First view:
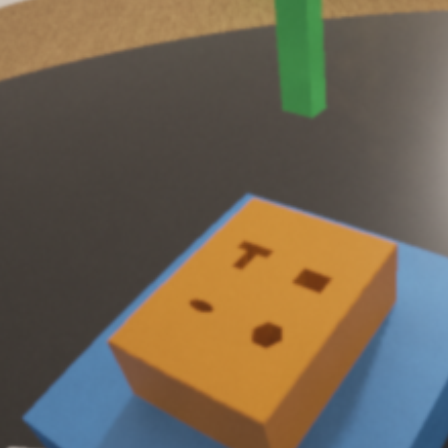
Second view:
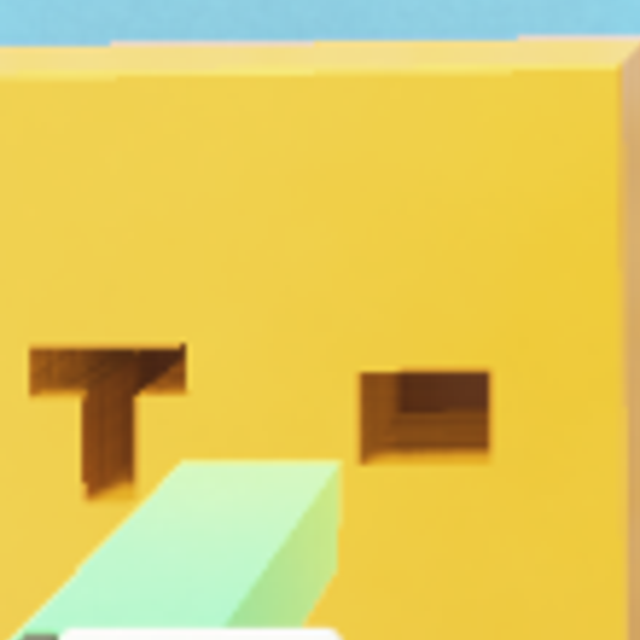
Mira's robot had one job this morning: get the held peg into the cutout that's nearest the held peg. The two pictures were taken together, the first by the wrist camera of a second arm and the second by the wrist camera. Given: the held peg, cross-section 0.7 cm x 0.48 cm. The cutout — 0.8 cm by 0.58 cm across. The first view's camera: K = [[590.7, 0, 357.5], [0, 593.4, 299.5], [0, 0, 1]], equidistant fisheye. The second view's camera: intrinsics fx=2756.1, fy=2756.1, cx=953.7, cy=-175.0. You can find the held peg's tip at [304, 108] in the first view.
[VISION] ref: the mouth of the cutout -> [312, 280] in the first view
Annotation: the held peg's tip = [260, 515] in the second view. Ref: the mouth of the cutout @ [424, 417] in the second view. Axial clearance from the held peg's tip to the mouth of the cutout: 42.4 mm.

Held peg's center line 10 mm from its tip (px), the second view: [215, 573]
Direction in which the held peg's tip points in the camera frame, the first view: [0.00, 0.69, 0.72]
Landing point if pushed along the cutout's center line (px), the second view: [408, 342]
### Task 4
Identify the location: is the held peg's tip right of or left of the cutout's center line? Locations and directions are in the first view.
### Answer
Right
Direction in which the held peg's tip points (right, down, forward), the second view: [-0.06, 0.01, 1.00]
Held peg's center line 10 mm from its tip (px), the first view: [301, 62]
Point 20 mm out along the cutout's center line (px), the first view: [304, 212]
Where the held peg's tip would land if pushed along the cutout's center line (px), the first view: [318, 267]
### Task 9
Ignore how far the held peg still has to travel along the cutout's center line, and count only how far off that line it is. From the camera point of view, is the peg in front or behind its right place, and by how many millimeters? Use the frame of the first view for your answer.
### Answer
Behind, 4 mm
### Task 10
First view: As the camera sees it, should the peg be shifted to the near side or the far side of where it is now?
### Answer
the near side
